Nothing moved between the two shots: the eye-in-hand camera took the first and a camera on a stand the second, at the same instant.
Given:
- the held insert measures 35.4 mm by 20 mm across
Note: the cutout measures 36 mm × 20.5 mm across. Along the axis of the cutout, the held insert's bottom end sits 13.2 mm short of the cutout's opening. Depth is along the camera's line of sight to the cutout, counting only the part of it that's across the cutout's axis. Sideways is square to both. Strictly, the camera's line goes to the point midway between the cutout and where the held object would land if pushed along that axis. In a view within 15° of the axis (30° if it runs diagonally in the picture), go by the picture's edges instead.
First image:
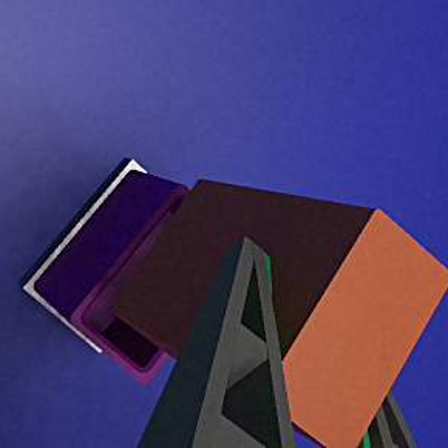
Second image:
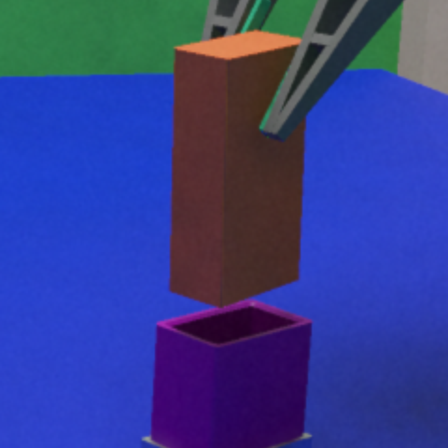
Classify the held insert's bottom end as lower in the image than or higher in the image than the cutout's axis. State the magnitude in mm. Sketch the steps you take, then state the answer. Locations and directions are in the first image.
Tip at (187, 266), cutout at (163, 283)
Gap along the axis ≈ 13.2 mm
Pushed straight in, it lands at (166, 256)
Its miss has a component of 25.1 px up in the image
Scale that way ≈ 4.32 px/mm
Offset = 25.1 / 4.32 = 5.8 mm
Final answer: Higher, 5.8 mm
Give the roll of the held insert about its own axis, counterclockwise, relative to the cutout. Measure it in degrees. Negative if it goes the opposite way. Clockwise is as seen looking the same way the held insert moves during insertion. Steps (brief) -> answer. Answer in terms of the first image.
Across its tip, its midline runs from (141, 334) to (230, 202)
Matched to the cutout, that would run from (137, 331) to (233, 205)
So it's rolled about 4° counterclockwise
Final answer: 4
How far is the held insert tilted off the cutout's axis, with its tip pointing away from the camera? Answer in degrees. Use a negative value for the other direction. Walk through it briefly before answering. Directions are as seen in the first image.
If it were straight, the held insert would be seen about 25° from end-on
It's seen about 25° from end-on
Its rear end leans 25 - 25 = 0°
Final answer: 0
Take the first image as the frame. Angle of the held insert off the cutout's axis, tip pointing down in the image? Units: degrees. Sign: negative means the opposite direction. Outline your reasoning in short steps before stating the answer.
Tip at (187, 266)
50 mm back along its center line: (298, 308)
If it were straight, that would be at (291, 320)
The difference has a component of 14.0 px up in the image
At about 5.68 px/mm, that's 14.0 / 5.68 = 2.5 mm
Its rear end leans asin(2.5 / 50) = 3° that way, so its tip points down in the image
Final answer: 3
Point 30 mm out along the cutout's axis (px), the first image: (213, 312)
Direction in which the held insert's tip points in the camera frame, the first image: [-0.44, 0.06, 0.89]
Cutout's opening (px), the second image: (234, 322)
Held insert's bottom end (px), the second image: (234, 285)
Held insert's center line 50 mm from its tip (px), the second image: (240, 116)
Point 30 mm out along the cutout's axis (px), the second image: (241, 223)
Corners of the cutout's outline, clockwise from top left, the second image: (166, 324), (251, 302), (302, 320), (216, 343)
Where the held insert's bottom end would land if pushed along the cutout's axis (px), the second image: (231, 328)
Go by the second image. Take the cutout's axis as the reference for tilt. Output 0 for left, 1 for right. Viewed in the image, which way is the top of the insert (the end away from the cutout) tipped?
0
